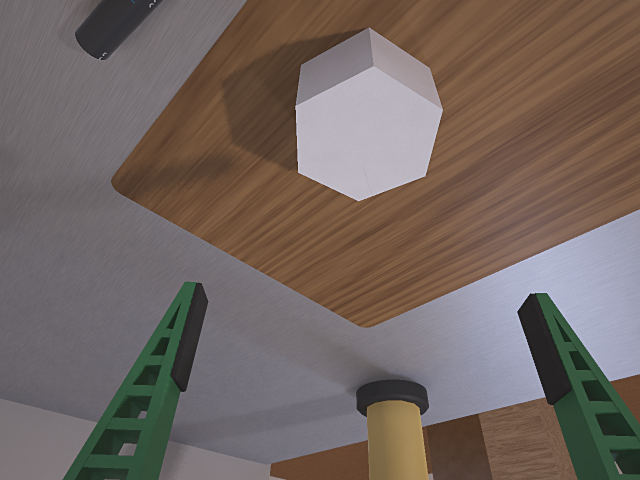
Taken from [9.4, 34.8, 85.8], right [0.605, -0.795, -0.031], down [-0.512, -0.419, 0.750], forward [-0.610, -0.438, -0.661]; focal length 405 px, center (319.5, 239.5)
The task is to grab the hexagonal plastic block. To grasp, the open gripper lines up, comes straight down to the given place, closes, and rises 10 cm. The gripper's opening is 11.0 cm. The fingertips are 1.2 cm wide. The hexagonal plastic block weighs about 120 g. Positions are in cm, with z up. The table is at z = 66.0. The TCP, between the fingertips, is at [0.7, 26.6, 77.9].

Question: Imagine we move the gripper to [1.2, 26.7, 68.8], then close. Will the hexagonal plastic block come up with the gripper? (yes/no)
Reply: yes

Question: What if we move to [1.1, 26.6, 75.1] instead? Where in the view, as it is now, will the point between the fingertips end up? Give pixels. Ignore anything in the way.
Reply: [367, 230]

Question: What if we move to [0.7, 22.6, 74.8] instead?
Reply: [428, 269]

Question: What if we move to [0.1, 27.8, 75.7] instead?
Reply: [327, 242]

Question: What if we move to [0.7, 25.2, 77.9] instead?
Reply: [391, 310]

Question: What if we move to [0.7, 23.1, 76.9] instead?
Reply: [427, 307]

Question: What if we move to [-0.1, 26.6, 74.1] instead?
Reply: [347, 228]

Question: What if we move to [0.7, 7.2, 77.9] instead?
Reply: [624, 421]

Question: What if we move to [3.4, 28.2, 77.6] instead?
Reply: [384, 229]
